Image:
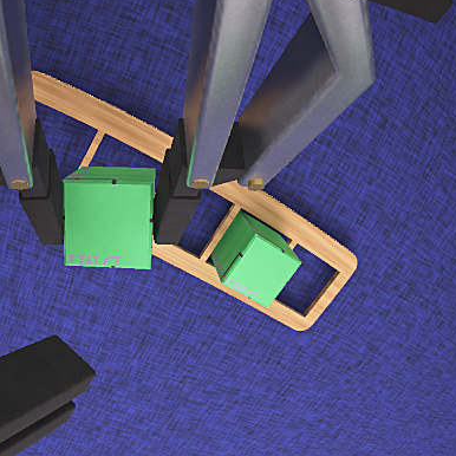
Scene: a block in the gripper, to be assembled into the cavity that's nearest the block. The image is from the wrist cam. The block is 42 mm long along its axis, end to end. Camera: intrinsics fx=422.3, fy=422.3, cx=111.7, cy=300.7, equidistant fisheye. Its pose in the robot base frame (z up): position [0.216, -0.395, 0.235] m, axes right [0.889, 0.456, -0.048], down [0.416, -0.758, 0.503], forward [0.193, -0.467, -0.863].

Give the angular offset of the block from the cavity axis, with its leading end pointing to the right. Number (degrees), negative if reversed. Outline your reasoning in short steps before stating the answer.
Leading end at (118, 202)
30 mm back along its center line: (110, 217)
If it were straight, that would be at (115, 224)
The difference has a component of 5.0 px to the left
At about 2.62 px/mm, that's 5.0 / 2.62 = 1.9 mm
Its tail end leans asin(1.9 / 30) = 4° that way, so its leading end points to the right
=> 4
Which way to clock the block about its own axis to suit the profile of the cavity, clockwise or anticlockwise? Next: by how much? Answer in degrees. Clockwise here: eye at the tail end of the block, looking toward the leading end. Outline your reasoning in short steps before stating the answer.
Across its leading end, its midline runs from (85, 201) to (152, 203)
Matched to the cavity, that would run from (88, 186) to (147, 218)
So it's rolled about 27° anticlockwise
=> Clockwise, 27 deg
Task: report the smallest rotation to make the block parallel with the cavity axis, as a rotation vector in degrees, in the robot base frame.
[3, 6, 0]
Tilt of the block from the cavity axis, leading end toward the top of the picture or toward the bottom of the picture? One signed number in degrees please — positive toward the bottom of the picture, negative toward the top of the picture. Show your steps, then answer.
Leading end at (118, 202)
30 mm back along its center line: (110, 217)
If it were straight, that would be at (115, 224)
The difference has a component of 6.6 px toward the top of the picture
At about 2.46 px/mm, that's 6.6 / 2.46 = 2.7 mm
Its tail end leans asin(2.7 / 30) = 5° that way, so its leading end points toward the bottom of the picture
=> 5
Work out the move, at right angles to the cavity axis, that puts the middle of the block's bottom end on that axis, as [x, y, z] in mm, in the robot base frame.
[-0.1, 0.2, 0.0]
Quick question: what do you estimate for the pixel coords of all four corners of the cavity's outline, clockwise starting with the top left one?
(105, 133), (170, 166), (135, 226), (73, 195)
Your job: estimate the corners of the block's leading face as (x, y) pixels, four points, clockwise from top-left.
(84, 168), (153, 170), (150, 235), (85, 233)
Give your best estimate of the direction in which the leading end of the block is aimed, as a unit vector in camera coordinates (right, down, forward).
[0.11, -0.42, 0.90]
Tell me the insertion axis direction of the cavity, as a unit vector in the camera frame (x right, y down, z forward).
[0.05, -0.50, 0.86]
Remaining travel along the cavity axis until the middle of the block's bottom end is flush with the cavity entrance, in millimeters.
Unclear from nearly end-on: probably 37 to 61 mm. A look from the side would settle it.
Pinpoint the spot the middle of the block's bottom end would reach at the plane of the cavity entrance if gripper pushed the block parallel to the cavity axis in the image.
(120, 181)
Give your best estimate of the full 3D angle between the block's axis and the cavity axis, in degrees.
6 deg
